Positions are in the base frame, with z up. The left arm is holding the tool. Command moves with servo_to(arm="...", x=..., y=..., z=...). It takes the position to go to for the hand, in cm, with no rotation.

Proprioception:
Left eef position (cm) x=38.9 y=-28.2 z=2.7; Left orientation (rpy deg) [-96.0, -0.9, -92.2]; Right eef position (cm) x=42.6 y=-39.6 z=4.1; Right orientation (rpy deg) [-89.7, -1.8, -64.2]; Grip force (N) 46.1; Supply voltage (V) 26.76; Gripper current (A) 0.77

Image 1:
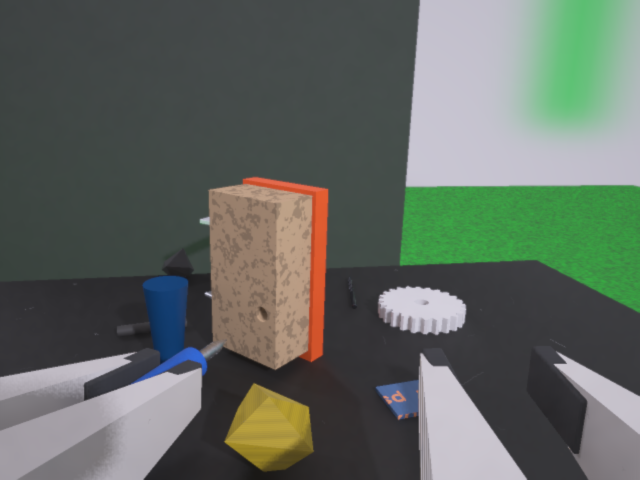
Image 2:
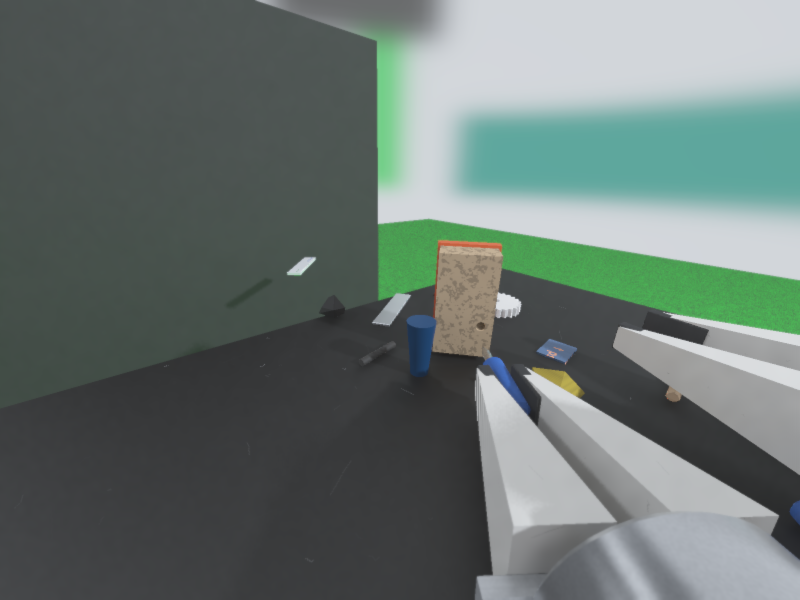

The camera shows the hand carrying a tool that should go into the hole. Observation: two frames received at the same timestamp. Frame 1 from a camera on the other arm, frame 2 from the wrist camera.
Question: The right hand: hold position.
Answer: servo_to(arm="right", x=42.6, y=-39.6, z=4.1)
